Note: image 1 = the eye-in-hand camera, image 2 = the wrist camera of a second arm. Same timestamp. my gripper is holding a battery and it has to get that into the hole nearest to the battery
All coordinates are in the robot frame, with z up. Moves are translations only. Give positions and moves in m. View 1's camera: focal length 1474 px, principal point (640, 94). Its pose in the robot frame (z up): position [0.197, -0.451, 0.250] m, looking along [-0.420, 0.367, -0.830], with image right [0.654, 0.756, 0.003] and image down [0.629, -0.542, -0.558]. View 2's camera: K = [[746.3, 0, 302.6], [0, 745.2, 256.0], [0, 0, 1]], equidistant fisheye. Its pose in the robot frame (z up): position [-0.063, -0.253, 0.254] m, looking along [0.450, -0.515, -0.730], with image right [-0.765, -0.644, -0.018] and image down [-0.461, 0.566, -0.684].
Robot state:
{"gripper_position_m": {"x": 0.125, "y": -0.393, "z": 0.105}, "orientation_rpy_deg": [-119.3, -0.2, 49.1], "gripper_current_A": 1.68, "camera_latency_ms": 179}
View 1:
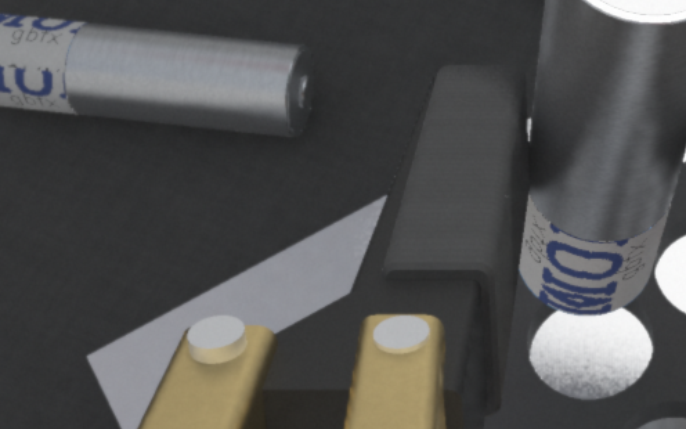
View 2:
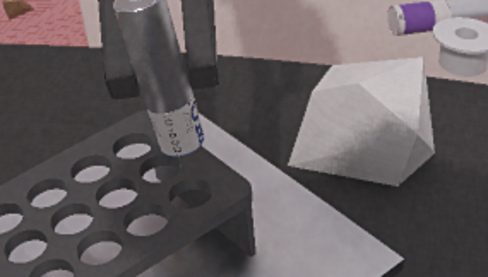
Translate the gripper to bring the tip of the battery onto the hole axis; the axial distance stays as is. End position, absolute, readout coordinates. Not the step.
{"x": 0.125, "y": -0.393, "z": 0.105}
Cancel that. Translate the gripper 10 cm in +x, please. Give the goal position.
{"x": 0.225, "y": -0.393, "z": 0.105}
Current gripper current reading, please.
1.68 A
